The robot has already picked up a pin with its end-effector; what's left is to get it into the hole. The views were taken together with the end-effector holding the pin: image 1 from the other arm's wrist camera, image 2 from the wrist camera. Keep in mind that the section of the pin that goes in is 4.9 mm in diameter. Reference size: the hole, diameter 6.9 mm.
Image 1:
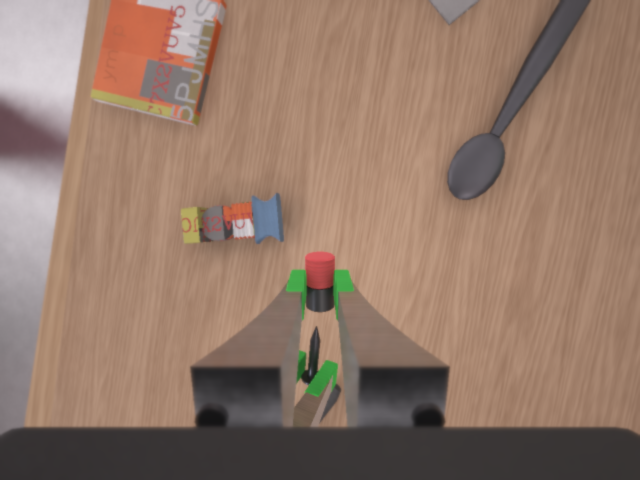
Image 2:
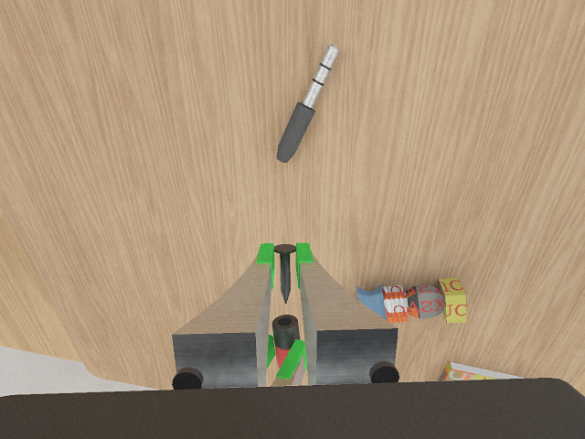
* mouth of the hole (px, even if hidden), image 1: [320, 305]
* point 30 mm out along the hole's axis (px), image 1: [320, 363]
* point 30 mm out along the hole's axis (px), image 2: [277, 265]
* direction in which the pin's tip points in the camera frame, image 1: [0.08, -0.96, -0.28]
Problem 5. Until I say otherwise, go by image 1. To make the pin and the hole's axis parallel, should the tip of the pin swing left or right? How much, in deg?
5 deg left
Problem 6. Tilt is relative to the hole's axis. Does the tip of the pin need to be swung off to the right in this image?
No.
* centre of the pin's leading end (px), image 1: [316, 326]
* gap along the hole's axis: 10 mm
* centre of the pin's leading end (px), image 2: [285, 303]
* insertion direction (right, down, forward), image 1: [-0.01, -0.97, -0.25]
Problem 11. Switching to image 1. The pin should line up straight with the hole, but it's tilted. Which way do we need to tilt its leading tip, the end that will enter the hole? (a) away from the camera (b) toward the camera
a
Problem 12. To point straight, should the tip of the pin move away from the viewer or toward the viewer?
away
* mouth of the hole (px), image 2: [284, 321]
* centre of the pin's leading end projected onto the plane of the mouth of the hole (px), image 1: [316, 306]
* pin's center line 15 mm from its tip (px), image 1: [314, 354]
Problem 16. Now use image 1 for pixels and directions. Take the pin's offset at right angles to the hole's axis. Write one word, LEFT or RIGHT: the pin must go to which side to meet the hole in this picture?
RIGHT
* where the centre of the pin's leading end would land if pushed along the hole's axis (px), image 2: [288, 322]
